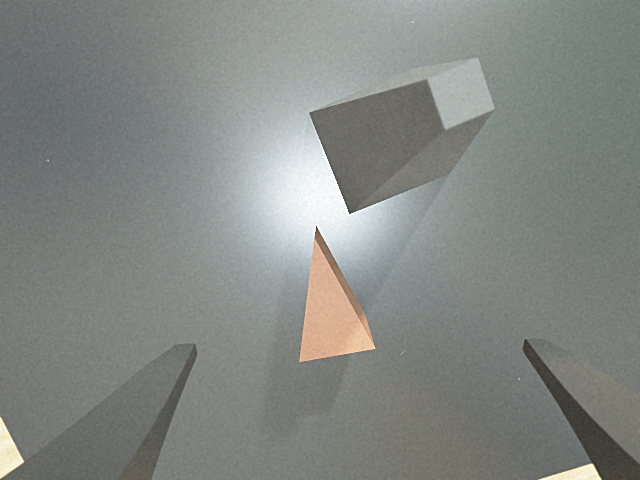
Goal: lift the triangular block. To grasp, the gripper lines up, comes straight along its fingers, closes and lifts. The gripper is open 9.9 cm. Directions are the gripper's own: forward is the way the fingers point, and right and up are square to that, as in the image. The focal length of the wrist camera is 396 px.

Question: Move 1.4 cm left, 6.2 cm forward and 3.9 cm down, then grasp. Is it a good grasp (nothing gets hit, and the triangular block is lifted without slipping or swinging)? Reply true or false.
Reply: true
